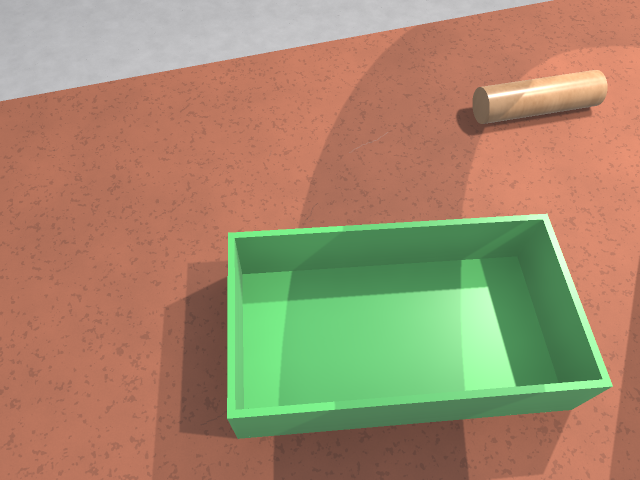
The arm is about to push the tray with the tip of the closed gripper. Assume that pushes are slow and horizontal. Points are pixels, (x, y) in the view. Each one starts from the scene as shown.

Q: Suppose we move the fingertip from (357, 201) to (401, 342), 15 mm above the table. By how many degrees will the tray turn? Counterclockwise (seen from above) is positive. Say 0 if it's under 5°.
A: 0

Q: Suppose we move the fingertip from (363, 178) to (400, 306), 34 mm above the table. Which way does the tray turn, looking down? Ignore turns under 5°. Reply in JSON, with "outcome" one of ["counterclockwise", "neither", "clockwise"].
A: {"outcome": "neither"}

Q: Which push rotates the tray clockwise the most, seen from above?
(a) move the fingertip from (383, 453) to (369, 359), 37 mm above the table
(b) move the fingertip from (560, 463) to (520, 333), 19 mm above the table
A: (a)
